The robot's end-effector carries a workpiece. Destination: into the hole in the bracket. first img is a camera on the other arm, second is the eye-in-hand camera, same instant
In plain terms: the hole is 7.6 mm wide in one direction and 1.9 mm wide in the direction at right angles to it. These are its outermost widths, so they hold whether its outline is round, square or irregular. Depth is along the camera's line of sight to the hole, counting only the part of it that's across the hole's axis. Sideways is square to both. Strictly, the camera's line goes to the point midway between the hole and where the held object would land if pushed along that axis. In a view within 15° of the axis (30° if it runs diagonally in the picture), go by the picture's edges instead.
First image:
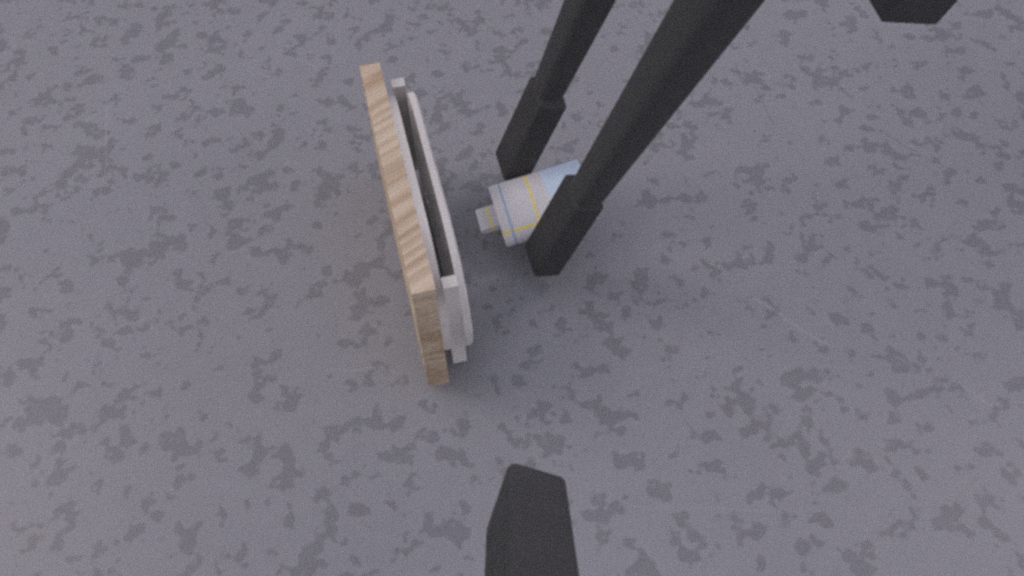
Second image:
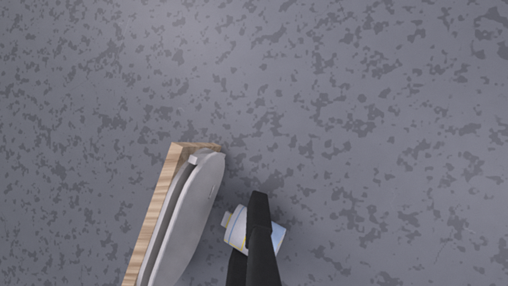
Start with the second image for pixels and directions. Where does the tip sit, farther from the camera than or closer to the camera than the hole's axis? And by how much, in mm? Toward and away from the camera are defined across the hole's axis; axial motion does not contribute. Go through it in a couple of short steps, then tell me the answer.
The second image: tip at [223, 217], hole at [211, 192]
The first image: tip at [478, 222], hole at [433, 196]
Let g be the gap along the axis, d the offset away from the second image's camera, and s the offset downward in the second image
s ≈ 8.3 mm
In the second image it looks 11.1 mm out along the axis: 0.95 g + 0.3 d - 0.01 s = 11.1
In the first image it looks 9.0 mm across the axis (down is positive): 0.88 d + 0.47 s = 9.0
Solving: g = 9.9 mm, d = 5.8 mm
Answer: 5.8 mm farther

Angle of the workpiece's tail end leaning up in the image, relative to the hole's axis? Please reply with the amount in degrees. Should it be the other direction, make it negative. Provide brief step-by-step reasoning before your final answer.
Tip at [223, 217]
20 mm back along its center line: [258, 238]
If it were straight, that would be at [260, 235]
The difference has a component of 2.7 px down in the image
At about 2.23 px/mm, that's 2.7 / 2.23 = 1.2 mm
Its tail end leans asin(1.2 / 20) = 3° that way, so its tip points up in the image
Answer: -3

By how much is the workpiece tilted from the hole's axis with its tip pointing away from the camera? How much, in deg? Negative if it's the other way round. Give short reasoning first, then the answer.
If it were straight, the workpiece would be seen about 78° from end-on
It's seen about 69° from end-on
Its tail end leans 78 - 69 = 9° closer to the camera, so its tip points farther from the camera
Answer: +9

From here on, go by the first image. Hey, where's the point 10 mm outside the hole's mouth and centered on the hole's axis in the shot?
[470, 188]

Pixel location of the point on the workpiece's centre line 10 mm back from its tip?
[514, 211]

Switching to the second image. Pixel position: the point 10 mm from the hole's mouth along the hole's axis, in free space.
[229, 200]

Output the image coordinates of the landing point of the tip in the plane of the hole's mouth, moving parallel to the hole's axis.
[206, 209]

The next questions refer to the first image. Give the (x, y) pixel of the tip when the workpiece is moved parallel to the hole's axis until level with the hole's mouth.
[441, 229]

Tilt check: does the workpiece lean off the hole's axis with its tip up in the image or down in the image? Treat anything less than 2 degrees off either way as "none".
Down
